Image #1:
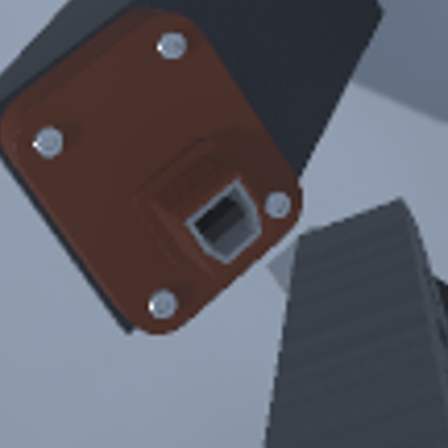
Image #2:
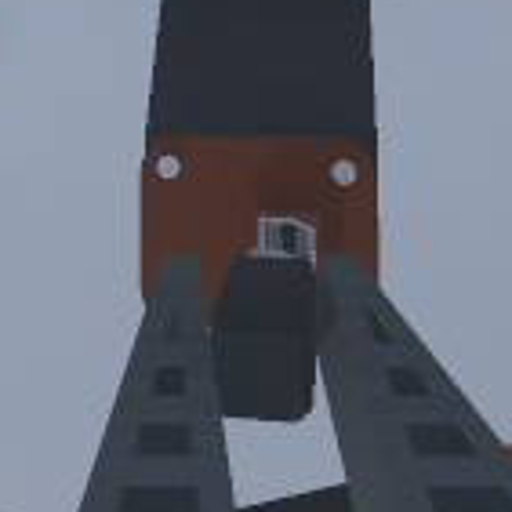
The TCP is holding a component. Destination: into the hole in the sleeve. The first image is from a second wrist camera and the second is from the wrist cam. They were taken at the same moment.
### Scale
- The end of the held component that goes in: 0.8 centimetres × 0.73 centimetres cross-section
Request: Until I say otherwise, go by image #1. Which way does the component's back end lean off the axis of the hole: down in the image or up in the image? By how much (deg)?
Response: Unclear from this view: somewhere between 28.0° up and 11.0° down. I'd look again from closer, or from another side.
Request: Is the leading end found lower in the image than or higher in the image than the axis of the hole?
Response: higher
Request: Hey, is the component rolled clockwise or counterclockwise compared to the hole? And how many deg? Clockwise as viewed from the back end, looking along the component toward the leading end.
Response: counterclockwise, 0.2°
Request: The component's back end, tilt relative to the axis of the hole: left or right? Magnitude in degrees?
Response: Unclear from this view: probably between 19.0° left and 20.0° right. I'd look again from closer, or from another side.
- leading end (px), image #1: (303, 266)
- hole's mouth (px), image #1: (227, 224)
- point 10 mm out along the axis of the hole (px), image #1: (255, 242)
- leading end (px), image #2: (276, 277)
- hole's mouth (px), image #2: (287, 247)
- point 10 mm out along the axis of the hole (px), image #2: (284, 260)
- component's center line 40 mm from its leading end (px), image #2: (260, 367)
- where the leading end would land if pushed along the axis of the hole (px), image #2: (283, 243)
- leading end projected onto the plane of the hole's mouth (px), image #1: (229, 218)
